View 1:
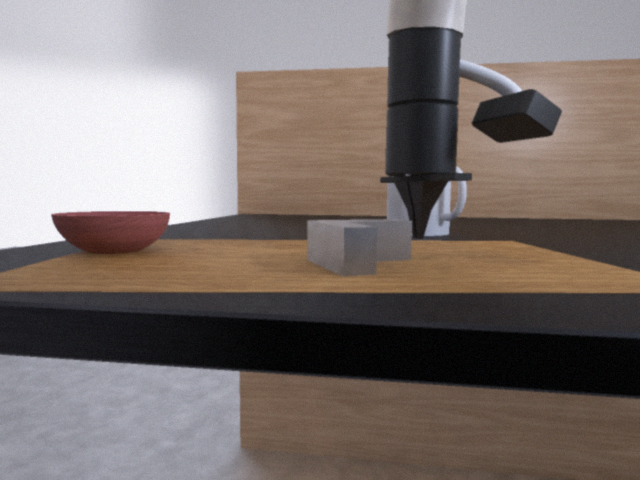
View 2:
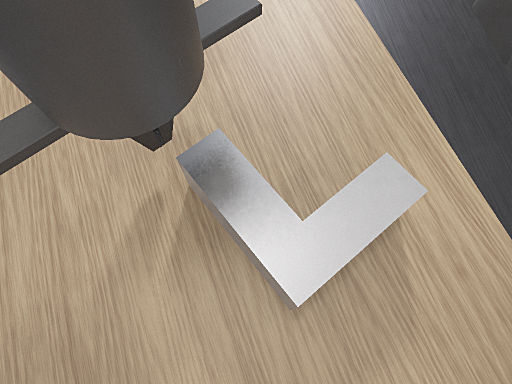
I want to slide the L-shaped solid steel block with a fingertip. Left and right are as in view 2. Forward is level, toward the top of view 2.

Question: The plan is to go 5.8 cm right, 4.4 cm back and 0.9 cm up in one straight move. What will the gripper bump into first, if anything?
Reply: The L-shaped solid steel block
